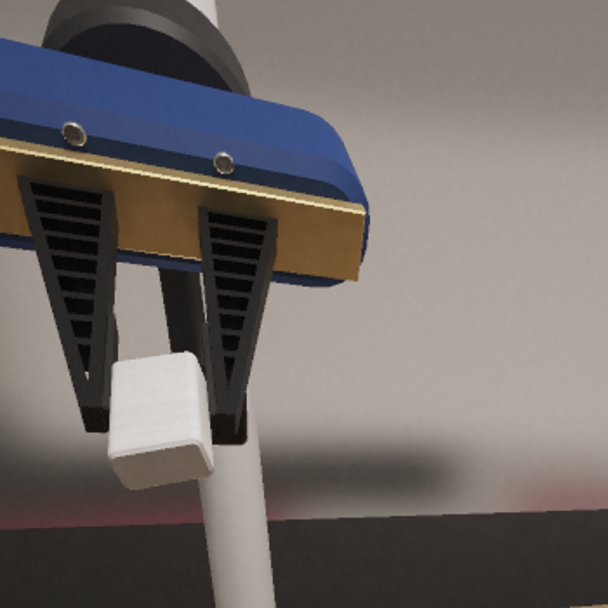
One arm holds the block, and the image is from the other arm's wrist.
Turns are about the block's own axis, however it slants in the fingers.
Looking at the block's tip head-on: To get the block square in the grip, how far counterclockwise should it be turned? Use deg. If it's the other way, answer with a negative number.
-15.6
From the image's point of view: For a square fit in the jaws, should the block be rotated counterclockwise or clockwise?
Clockwise
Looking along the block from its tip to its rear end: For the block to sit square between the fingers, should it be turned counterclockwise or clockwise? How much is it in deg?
Clockwise, 15.6 degrees
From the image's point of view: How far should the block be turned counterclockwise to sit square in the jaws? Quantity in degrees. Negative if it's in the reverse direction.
-15.6
